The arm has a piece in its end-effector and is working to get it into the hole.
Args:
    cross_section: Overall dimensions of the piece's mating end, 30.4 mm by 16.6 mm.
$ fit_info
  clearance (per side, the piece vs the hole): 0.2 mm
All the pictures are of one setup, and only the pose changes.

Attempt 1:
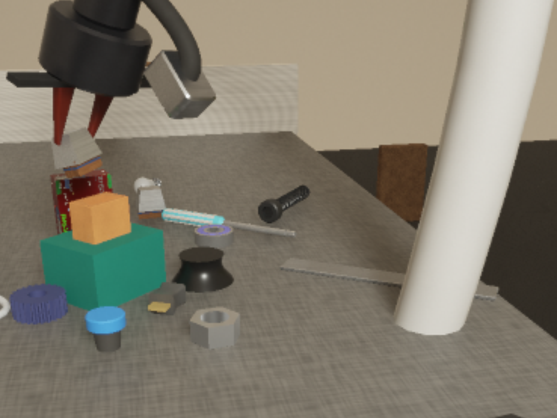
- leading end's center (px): [83, 172]
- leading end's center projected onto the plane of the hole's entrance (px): [86, 201]
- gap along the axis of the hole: 23.2 mm

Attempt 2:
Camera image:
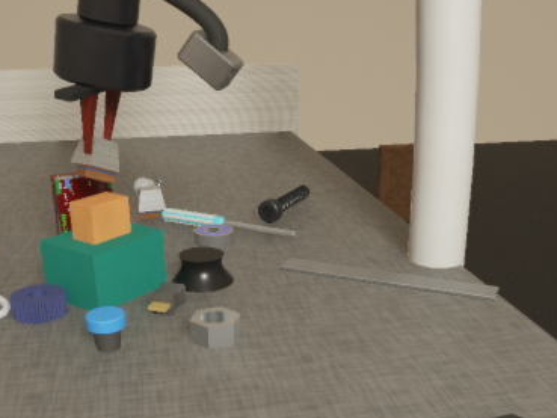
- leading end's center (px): [93, 179]
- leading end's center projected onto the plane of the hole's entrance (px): [95, 197]
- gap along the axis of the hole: 15.3 mm

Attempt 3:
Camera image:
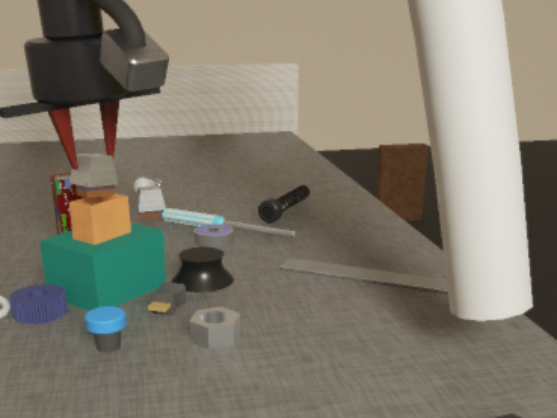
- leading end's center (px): [93, 195]
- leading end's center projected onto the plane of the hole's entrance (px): [94, 198]
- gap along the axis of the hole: 2.2 mm

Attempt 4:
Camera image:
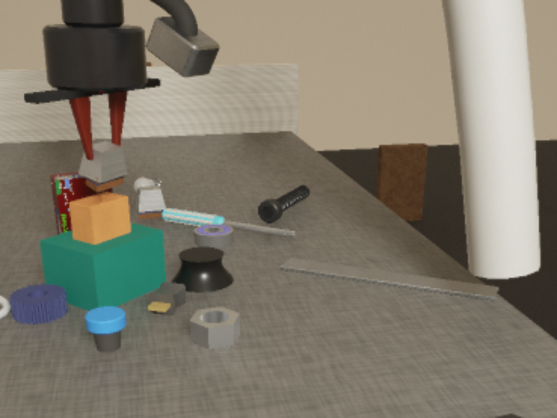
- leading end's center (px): [102, 185]
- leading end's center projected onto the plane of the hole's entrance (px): [104, 197]
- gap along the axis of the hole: 10.2 mm

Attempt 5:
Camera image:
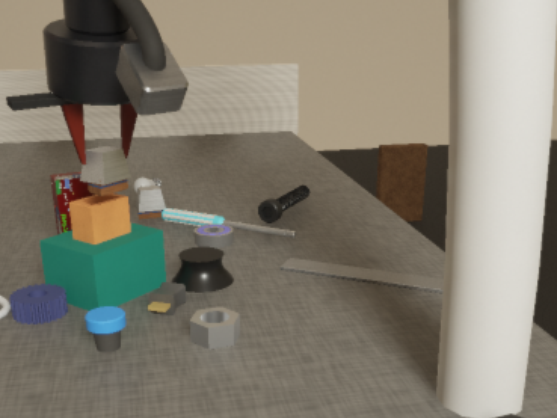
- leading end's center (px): [106, 191]
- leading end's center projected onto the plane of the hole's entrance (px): [108, 206]
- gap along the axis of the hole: 11.8 mm
